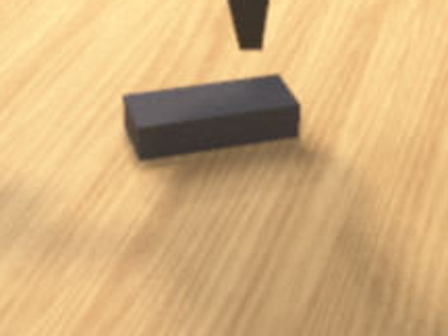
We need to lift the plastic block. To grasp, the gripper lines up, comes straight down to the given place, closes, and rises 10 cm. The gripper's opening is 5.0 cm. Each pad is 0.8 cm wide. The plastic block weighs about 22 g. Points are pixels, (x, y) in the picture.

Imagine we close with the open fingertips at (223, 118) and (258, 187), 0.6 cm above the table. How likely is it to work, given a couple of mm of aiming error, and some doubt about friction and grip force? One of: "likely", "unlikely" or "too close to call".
unlikely
